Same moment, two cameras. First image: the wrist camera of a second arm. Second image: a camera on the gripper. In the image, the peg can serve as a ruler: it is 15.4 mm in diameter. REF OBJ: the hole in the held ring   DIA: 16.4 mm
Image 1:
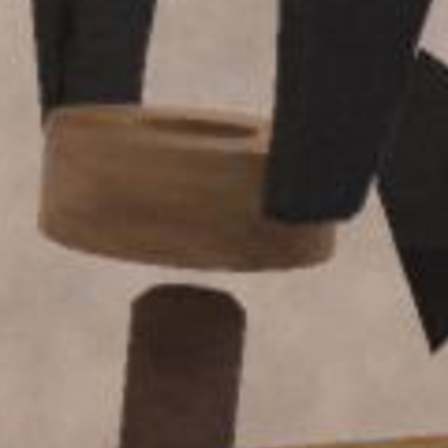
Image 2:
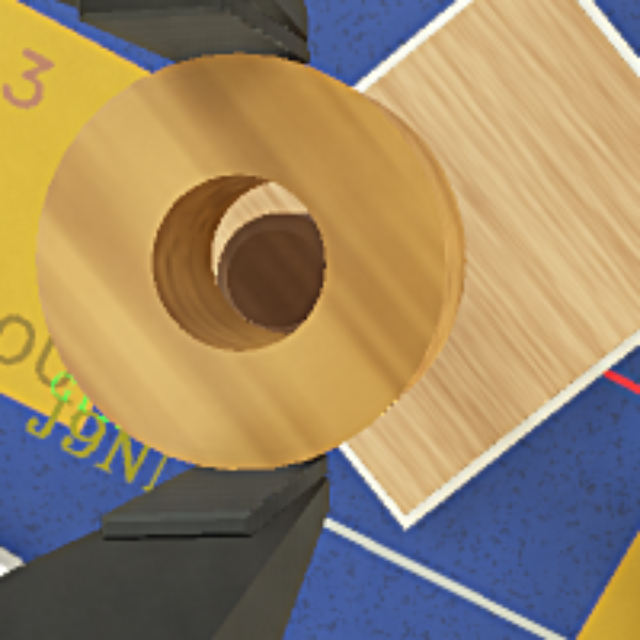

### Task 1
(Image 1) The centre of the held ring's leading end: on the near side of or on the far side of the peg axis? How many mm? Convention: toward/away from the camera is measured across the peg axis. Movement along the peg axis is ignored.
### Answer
near side, 4.6 mm
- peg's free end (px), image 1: (190, 293)
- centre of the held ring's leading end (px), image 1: (186, 239)
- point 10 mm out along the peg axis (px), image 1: (197, 219)
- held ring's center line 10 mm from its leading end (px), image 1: (193, 163)
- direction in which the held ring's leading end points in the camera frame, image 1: [-0.10, 0.98, 0.15]
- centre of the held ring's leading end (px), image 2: (287, 257)
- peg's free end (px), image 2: (275, 279)
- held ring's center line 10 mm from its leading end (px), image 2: (255, 261)
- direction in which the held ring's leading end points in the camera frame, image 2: [0.05, -0.04, 1.00]
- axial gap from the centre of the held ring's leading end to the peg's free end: 8.0 mm
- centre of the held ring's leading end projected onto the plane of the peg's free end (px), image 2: (308, 254)
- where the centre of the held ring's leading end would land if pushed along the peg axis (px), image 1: (180, 300)
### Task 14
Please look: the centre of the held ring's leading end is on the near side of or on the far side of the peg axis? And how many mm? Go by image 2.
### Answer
near side, 4.2 mm
